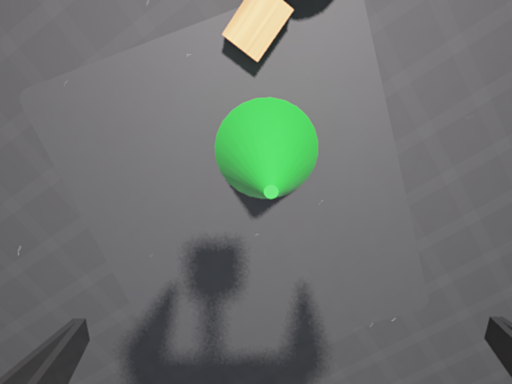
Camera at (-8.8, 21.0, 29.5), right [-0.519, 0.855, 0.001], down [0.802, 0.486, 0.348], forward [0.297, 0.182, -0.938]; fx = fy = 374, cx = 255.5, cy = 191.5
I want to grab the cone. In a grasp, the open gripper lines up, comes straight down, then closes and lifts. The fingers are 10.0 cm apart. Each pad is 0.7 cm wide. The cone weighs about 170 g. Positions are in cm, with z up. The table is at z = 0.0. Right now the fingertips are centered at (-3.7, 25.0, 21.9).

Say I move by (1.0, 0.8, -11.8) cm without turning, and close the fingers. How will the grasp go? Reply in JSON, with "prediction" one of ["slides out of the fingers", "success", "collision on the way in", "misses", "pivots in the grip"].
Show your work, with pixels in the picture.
Open fingertips: (182, 201) and (361, 200)
Their height above the table: 10.1 cm
Way in: clear.
Between the pads: nothing. They close 0.6 cm short of it.
Answer: {"prediction": "misses"}

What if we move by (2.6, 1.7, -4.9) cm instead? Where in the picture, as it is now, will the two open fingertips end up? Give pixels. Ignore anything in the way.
(153, 307) and (401, 306)

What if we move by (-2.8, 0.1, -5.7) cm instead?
(184, 170) and (453, 169)
